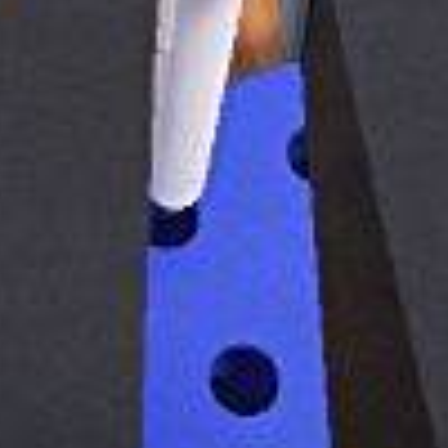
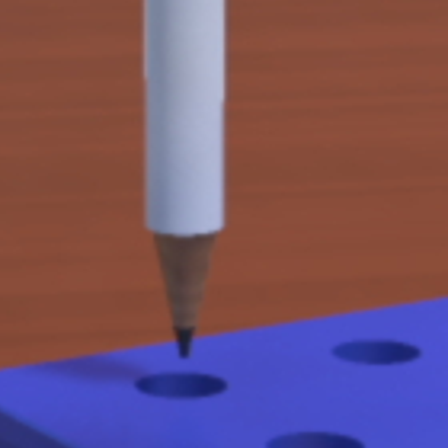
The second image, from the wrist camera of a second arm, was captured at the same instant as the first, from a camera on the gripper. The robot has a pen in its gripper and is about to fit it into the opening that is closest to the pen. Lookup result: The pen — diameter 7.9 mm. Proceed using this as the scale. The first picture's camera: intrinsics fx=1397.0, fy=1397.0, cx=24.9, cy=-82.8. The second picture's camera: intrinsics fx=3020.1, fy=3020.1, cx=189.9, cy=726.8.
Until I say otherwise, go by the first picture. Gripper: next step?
It's lined up and straight, so push it straight in.
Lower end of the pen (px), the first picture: (169, 213)
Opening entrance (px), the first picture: (166, 216)
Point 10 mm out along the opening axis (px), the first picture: (170, 193)
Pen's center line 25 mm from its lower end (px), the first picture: (179, 150)
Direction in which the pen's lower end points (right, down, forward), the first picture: [0.04, 0.50, 0.86]
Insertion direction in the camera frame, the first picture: [0.03, 0.51, 0.86]
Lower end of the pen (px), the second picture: (184, 357)
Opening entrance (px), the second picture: (181, 385)
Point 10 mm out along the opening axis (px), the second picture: (181, 292)
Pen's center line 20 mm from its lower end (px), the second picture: (184, 166)
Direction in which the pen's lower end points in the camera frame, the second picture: [0.00, 0.92, 0.39]
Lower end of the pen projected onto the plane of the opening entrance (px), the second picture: (183, 386)
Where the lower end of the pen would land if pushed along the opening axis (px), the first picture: (168, 220)
